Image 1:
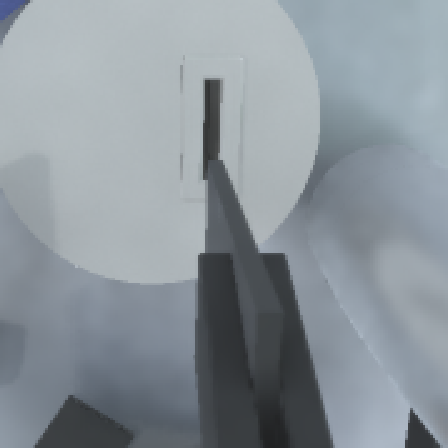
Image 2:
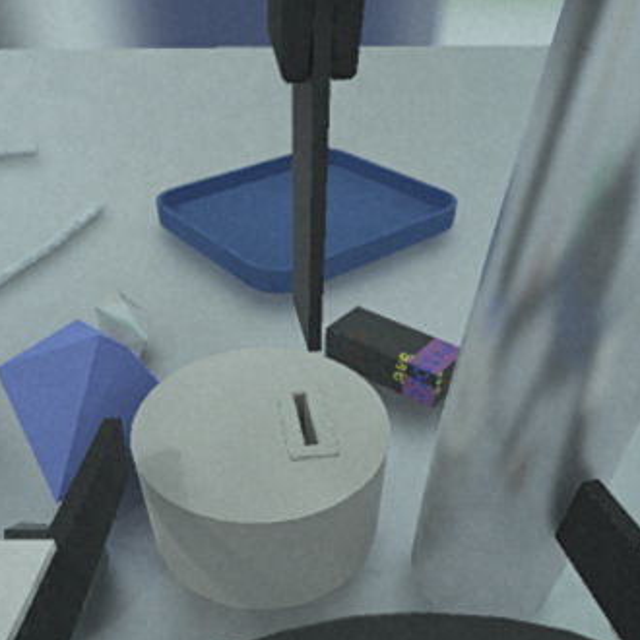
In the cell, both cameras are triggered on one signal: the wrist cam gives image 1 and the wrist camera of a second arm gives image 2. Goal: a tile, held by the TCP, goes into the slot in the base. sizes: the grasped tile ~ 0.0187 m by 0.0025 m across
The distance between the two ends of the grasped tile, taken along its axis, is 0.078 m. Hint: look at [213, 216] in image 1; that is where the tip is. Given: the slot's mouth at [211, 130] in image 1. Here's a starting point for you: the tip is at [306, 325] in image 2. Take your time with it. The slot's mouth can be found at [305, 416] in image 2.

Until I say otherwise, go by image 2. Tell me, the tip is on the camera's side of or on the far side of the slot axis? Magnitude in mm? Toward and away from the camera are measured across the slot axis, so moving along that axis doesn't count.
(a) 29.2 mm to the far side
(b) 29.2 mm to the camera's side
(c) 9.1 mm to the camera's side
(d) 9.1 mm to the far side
c

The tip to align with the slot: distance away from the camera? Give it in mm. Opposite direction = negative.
9.1

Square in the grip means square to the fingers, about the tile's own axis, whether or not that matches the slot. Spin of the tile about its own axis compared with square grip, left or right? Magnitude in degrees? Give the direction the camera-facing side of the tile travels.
0°
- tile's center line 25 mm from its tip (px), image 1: [225, 257]
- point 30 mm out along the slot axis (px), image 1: [223, 160]
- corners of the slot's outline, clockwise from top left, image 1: [204, 79], [221, 79], [219, 180], [202, 180]
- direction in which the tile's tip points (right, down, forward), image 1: [-0.01, -0.31, 0.95]
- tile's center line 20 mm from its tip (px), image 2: [307, 229]
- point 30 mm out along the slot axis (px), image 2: [306, 312]
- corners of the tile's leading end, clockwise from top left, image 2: [292, 302], [304, 301], [321, 351], [308, 353]
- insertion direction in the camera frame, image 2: [0.03, 0.72, 0.70]
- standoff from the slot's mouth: 32.4 mm
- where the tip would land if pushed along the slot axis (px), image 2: [304, 441]
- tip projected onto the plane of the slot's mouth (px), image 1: [202, 176]

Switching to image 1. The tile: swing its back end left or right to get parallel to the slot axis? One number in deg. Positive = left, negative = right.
0
